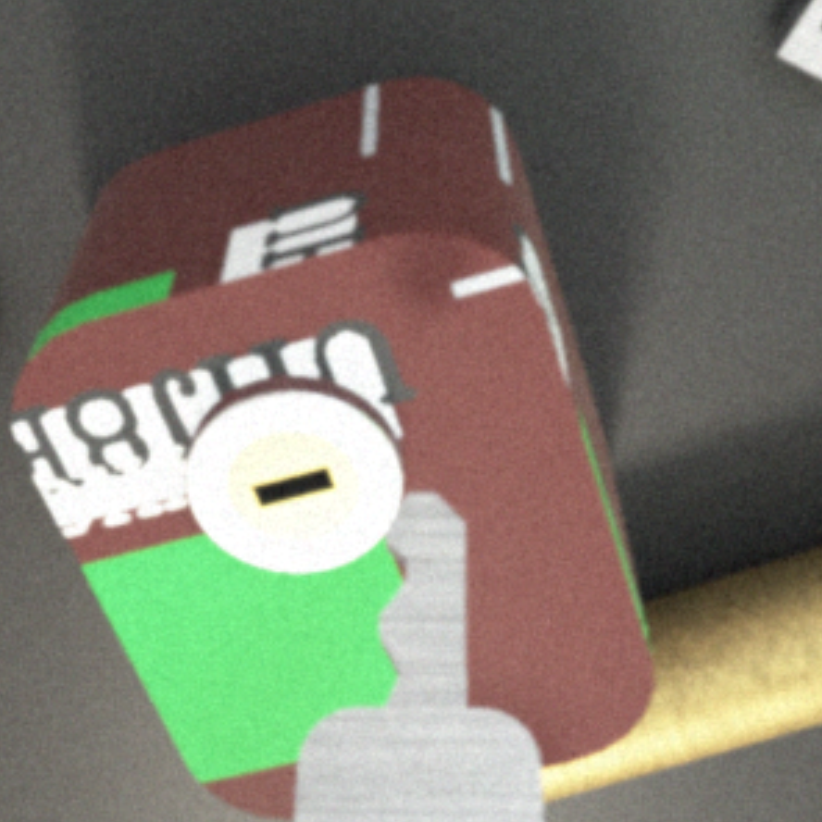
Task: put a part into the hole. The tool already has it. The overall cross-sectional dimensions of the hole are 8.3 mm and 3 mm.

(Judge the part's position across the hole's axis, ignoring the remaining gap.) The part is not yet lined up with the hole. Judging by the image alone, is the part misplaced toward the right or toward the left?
Toward the right
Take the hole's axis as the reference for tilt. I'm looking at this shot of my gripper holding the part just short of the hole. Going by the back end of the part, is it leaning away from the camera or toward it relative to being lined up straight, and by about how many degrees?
Away from the camera, 30.2°
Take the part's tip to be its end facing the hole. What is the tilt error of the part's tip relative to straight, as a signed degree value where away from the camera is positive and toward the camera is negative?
-30.2°
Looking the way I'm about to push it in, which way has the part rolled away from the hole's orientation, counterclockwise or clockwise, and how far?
Clockwise, 16.5°.
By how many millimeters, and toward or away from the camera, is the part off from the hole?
5.9 mm toward the camera.
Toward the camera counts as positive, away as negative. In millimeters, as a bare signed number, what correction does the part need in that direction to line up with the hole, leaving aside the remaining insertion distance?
-5.9
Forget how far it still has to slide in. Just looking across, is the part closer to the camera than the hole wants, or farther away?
closer
